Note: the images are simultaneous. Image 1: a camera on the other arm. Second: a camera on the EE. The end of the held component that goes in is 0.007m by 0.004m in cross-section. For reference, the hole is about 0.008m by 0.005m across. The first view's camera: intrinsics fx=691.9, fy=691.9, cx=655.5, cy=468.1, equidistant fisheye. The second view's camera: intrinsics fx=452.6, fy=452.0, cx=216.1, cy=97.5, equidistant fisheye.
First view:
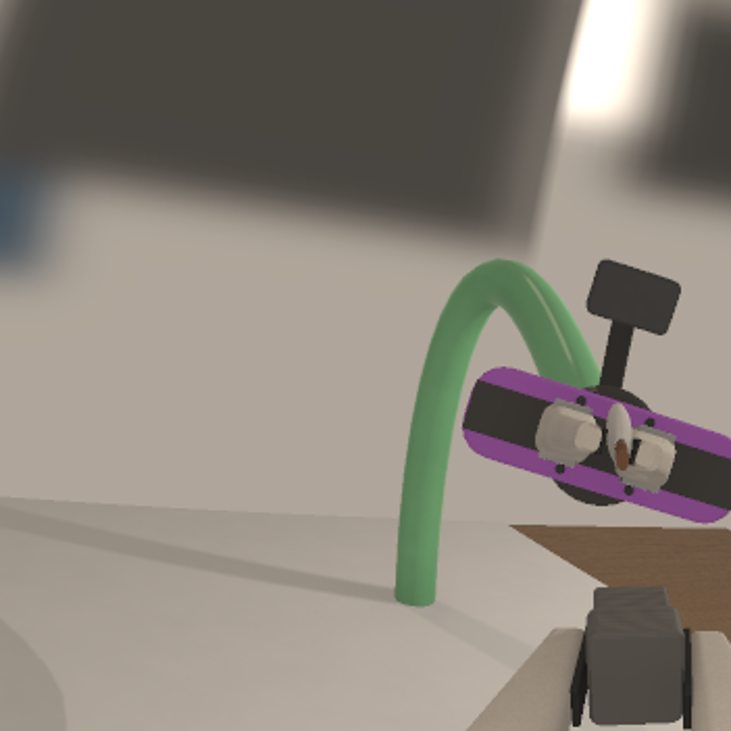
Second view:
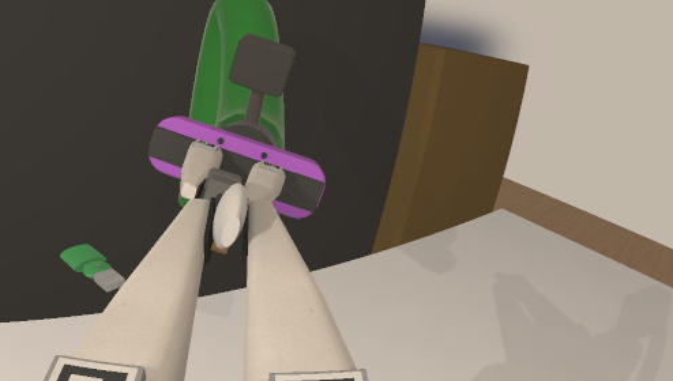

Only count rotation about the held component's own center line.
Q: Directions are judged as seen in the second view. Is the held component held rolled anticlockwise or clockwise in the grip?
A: Clockwise

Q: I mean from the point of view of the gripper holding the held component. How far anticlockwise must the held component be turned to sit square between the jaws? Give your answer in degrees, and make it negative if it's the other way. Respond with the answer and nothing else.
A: 20.1

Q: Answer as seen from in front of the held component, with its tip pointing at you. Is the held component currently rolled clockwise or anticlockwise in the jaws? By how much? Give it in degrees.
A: 20.1° anticlockwise

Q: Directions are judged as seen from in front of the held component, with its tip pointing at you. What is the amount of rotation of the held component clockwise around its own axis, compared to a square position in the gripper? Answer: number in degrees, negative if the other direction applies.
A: -20.1
